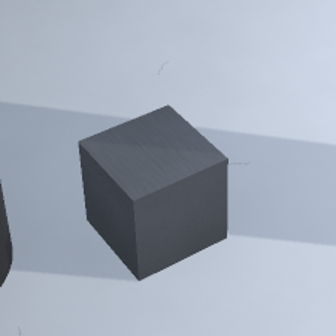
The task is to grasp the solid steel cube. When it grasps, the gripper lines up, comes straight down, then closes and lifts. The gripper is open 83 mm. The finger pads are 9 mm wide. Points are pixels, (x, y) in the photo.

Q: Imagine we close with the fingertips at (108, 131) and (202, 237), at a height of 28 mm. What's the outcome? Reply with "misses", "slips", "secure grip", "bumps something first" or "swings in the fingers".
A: secure grip
